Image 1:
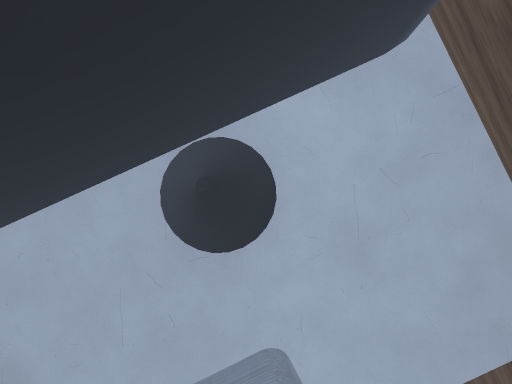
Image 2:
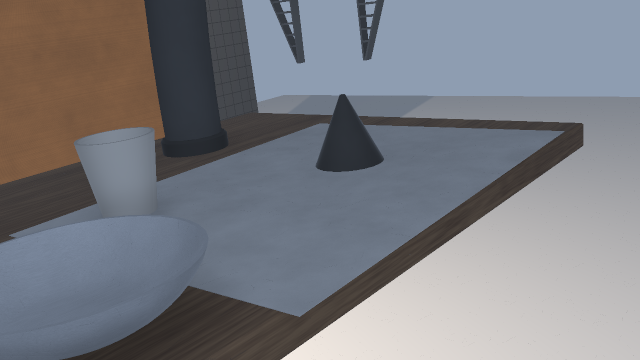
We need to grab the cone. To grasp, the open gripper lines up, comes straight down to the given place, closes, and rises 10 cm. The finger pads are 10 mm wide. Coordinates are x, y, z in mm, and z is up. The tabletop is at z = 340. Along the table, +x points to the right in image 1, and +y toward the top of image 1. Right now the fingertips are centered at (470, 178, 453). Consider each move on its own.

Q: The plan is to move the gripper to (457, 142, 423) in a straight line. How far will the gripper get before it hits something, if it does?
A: All the way

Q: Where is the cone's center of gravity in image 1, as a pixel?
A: (214, 192)

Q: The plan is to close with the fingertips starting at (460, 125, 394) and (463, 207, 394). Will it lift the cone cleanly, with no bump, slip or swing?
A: No
